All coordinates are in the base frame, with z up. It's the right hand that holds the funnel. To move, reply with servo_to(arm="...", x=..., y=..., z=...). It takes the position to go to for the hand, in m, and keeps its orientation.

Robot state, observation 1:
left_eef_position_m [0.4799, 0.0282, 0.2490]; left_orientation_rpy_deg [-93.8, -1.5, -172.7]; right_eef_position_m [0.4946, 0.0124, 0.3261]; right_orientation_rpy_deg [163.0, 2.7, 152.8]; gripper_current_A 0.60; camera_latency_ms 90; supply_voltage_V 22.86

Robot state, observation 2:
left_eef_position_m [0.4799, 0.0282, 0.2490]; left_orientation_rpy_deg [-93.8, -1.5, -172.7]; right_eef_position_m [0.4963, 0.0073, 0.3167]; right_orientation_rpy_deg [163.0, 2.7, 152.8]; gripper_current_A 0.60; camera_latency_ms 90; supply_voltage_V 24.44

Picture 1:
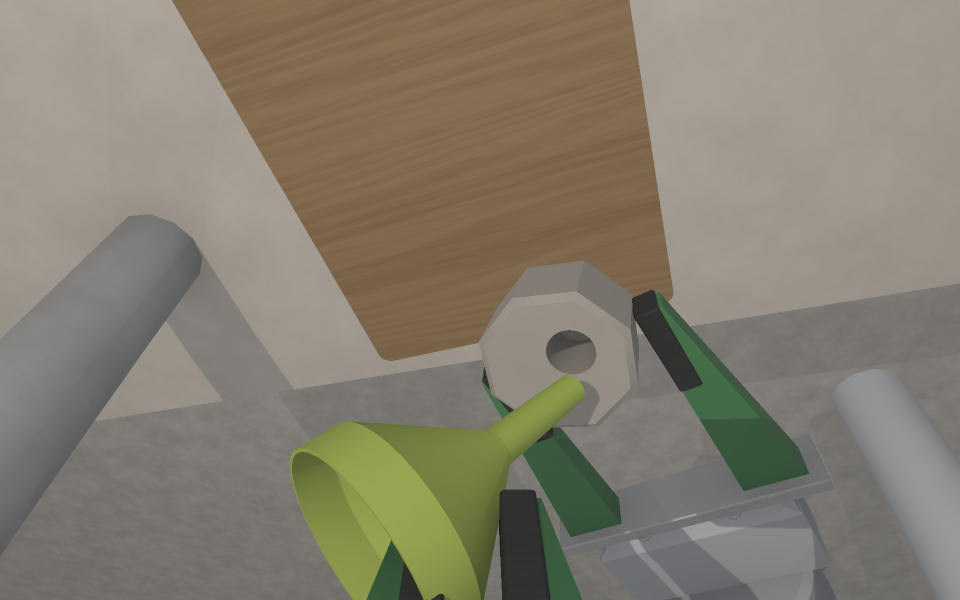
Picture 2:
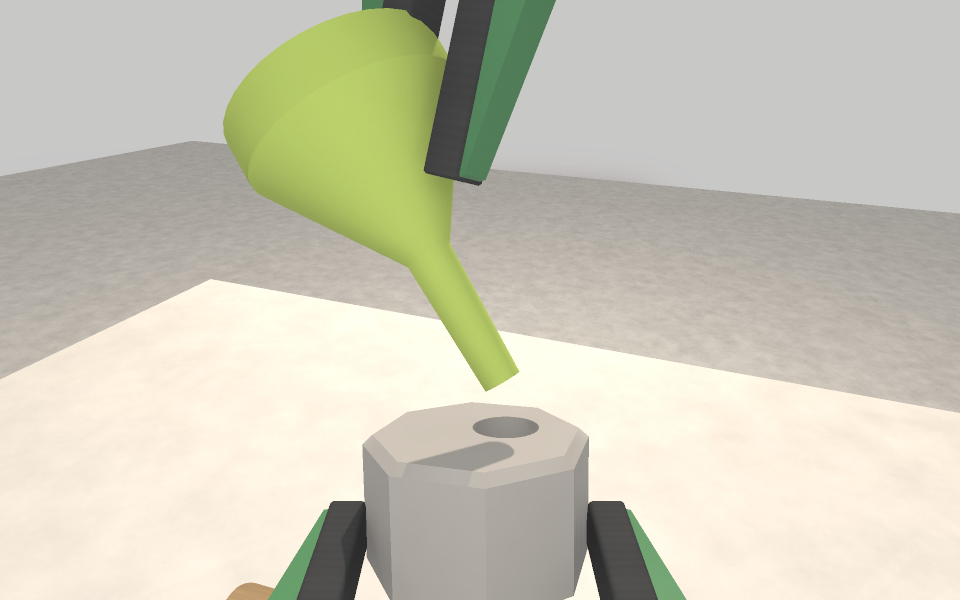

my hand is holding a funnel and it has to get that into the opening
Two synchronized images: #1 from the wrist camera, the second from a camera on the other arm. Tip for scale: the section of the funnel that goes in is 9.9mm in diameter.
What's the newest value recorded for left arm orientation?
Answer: [-93.8, -1.5, -172.7]

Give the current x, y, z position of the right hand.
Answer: [0.4963, 0.0073, 0.3167]
